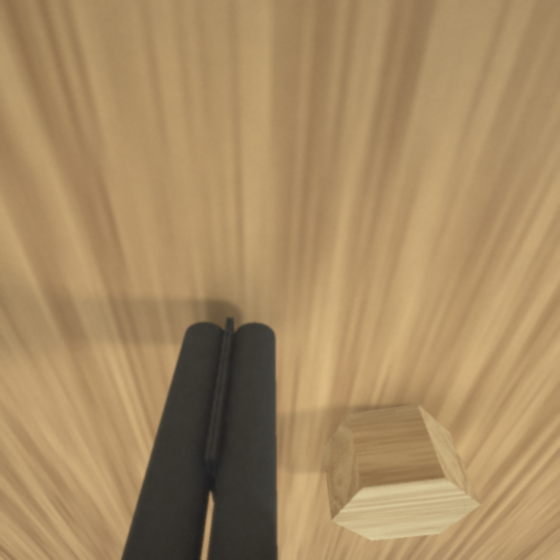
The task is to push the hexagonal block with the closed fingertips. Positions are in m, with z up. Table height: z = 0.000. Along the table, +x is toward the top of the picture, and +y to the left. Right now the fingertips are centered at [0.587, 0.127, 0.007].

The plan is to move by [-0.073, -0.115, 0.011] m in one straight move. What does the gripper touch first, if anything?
The hexagonal block

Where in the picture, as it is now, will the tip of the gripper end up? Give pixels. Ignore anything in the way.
[557, 499]

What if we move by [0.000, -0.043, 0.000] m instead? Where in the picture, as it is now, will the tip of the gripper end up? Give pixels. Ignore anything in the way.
[389, 339]
